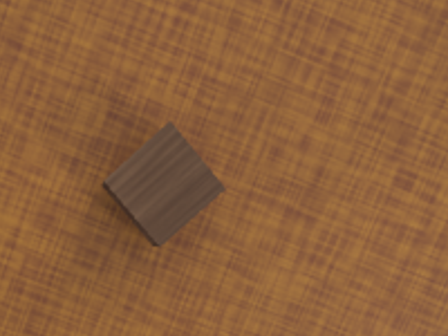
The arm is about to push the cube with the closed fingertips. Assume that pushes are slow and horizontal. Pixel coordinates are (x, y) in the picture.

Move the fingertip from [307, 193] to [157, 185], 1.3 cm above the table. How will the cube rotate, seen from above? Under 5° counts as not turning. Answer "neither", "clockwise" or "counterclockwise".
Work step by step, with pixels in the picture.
In the picture, it goes mostly left.
The center of mass is at [160, 187].
The push's line passes through the center of mass.
Pushing left, through the center of mass, slides it with almost no turn.
Answer: neither
